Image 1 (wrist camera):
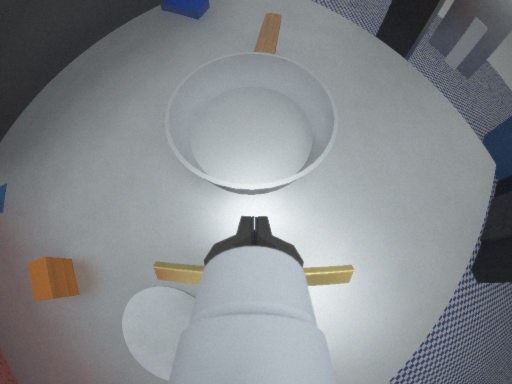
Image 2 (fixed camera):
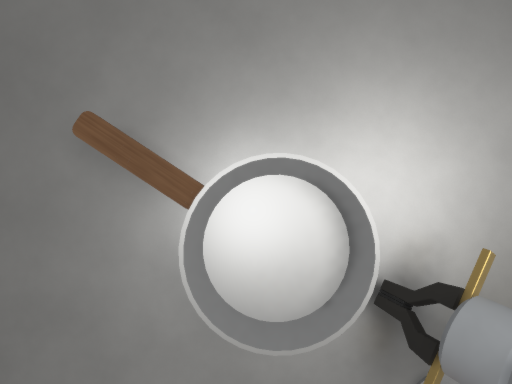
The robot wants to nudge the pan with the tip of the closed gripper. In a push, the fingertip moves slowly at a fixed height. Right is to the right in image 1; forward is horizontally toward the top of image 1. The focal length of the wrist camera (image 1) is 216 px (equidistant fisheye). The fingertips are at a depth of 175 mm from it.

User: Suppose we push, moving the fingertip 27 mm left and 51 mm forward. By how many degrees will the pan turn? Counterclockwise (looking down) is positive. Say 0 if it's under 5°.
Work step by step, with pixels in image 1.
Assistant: The push goes from [254, 224] to [223, 167].
In image 1, it goes mostly up.
The center of mass is at [252, 117].
The push's line passes left of the center of mass.
Pushing up, left of the center of mass, turns it clockwise.
Answer: -13

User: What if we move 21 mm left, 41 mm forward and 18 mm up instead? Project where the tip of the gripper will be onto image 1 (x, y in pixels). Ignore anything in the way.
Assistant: [228, 169]

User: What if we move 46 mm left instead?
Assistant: [198, 224]

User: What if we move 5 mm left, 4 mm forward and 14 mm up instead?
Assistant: [247, 217]

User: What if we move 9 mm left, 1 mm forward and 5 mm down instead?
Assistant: [243, 224]
